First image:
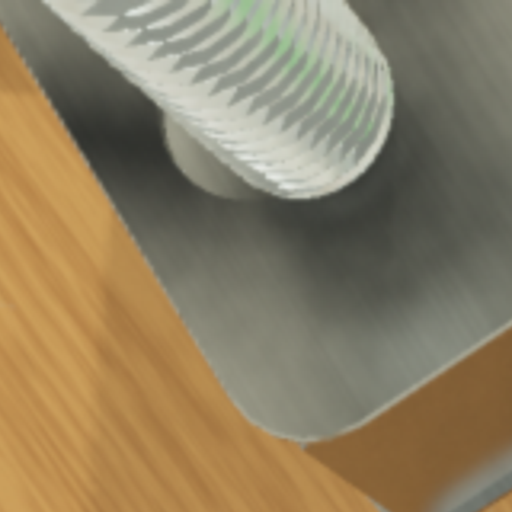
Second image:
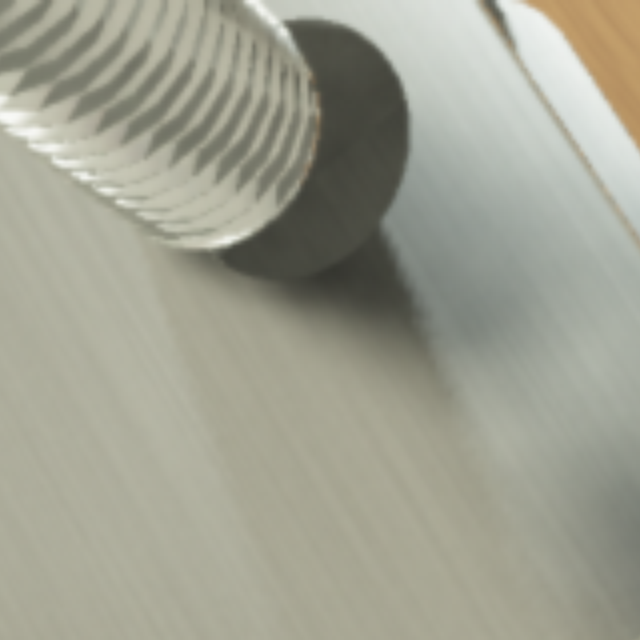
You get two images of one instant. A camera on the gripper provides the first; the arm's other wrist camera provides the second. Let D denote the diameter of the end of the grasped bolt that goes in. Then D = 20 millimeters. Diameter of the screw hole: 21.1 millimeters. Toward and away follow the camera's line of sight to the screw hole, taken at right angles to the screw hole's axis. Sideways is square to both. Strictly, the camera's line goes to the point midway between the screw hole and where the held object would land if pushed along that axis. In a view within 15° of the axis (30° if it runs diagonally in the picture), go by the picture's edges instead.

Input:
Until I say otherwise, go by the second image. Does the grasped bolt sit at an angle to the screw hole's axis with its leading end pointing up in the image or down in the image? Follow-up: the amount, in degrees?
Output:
down, 3°
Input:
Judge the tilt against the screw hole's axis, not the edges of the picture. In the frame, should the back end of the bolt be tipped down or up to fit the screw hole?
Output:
down
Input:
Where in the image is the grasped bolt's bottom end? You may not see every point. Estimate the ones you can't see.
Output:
(211, 134)
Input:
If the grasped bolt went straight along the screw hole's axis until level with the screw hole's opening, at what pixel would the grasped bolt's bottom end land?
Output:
(220, 140)
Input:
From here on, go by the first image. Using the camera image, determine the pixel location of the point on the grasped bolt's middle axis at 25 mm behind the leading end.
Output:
(221, 17)
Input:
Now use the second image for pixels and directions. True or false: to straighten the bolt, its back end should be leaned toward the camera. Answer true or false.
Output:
false
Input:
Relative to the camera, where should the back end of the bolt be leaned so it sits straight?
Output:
Away from the camera
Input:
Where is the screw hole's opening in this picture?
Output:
(290, 149)
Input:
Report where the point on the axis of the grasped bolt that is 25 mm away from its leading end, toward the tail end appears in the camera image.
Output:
(79, 18)
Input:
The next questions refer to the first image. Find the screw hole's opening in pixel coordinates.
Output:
(252, 101)
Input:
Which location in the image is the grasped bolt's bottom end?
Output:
(306, 108)
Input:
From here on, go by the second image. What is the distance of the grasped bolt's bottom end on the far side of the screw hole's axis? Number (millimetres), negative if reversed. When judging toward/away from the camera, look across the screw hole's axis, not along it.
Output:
5.9
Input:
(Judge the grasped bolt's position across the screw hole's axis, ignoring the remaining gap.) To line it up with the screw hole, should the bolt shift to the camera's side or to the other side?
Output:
the camera's side
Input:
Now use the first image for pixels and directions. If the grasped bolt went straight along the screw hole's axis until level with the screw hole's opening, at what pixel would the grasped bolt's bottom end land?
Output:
(310, 113)
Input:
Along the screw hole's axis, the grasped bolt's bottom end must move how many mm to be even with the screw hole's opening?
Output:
1.6 mm
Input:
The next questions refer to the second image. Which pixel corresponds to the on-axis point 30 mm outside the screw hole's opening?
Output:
(116, 18)
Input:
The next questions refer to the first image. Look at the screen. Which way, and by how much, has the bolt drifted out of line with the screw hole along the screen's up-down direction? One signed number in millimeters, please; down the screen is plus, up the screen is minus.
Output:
+1.6 mm
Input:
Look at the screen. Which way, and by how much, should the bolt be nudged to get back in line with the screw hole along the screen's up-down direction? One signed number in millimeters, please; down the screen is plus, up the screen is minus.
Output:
-1.6 mm
